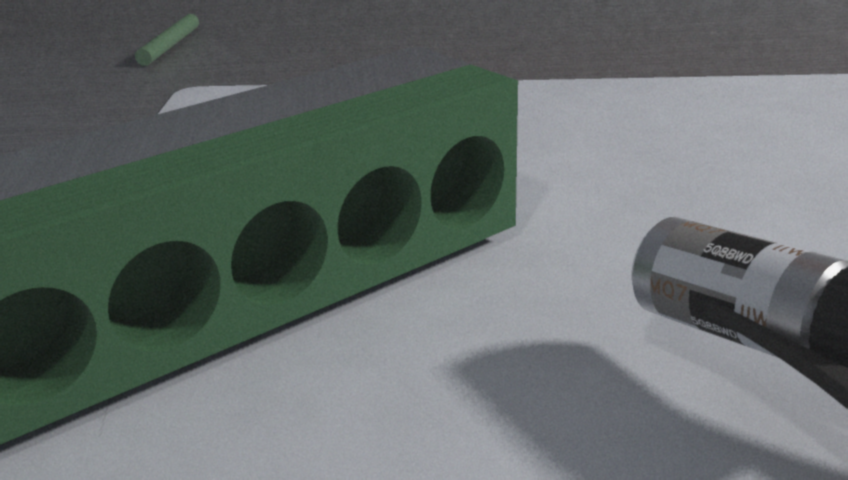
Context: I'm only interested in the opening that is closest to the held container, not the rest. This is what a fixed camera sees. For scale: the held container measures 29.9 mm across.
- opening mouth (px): (468, 183)
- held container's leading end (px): (659, 263)
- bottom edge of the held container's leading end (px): (644, 303)
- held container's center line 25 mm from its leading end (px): (730, 284)
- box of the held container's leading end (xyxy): [631, 221, 685, 304]
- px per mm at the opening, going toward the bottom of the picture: 2.8
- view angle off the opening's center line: 47°
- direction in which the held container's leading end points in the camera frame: [-0.62, -0.23, 0.75]
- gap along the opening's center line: 82 mm
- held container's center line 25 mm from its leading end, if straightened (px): (729, 295)
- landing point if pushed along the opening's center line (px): (479, 180)
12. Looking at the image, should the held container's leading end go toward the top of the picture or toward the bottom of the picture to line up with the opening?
down
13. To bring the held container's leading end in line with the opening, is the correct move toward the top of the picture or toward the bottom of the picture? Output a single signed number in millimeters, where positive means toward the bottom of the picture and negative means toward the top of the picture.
3
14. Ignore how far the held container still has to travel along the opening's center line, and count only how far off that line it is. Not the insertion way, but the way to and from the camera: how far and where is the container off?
5 mm too far from the camera
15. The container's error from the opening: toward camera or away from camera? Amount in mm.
Away from camera, 5 mm.
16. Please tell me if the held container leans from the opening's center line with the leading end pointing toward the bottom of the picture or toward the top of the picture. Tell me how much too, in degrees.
down, 7°
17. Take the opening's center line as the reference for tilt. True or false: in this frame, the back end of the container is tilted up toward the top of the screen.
True
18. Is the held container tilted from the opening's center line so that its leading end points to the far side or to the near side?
far side
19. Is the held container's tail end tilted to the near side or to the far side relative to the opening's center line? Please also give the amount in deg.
near side, 4°
